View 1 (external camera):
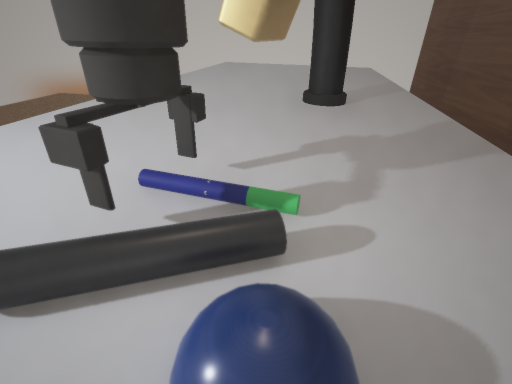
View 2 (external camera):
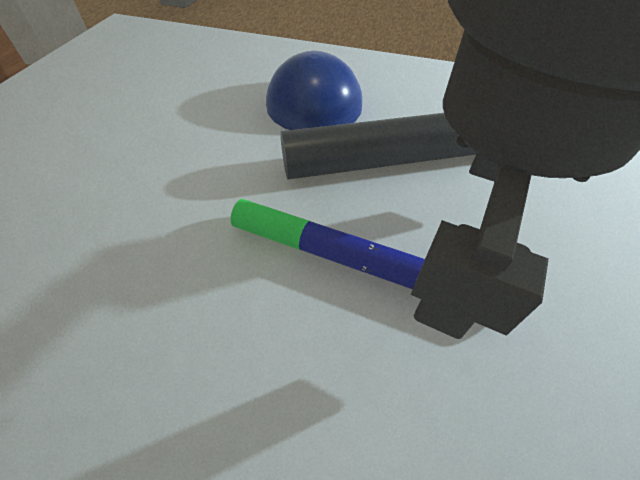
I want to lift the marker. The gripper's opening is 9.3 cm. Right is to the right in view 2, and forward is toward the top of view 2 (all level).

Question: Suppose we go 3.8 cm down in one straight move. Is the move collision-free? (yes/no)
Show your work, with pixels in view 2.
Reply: Path of the gripper's tip: [466, 239] to [442, 281]
Height above the table: 2.1 cm to -1.7 cm
After 2.2 cm, a finger hits the table at [485, 211].
Answer: no
